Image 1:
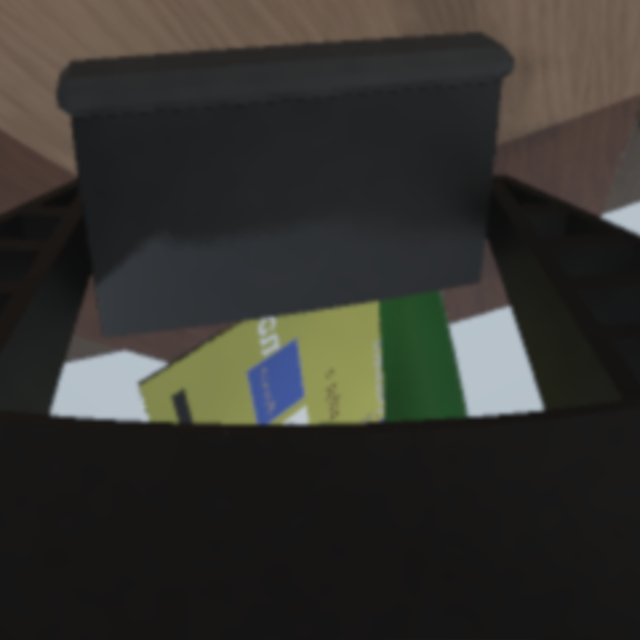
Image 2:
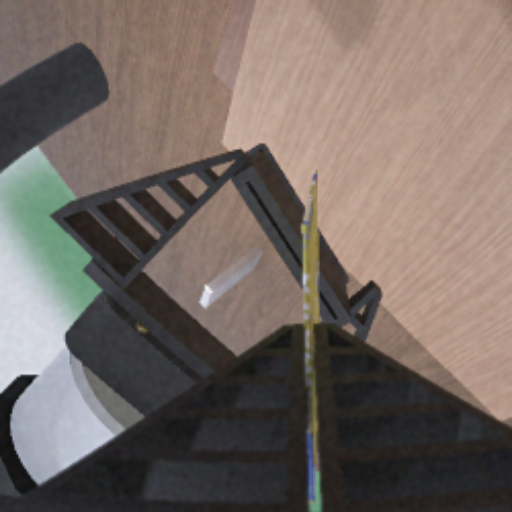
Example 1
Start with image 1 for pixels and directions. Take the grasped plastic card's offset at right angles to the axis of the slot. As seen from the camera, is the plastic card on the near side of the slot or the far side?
far
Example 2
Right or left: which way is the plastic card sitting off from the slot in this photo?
left
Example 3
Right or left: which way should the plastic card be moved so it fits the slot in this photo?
right
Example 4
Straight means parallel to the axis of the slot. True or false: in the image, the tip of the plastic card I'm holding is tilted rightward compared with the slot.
False
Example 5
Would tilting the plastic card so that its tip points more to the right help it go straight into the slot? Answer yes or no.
yes
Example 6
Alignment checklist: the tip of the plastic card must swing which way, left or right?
right
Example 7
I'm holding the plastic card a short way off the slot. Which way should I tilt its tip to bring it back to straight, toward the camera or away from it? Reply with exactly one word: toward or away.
away
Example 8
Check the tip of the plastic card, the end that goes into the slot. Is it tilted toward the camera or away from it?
Toward the camera
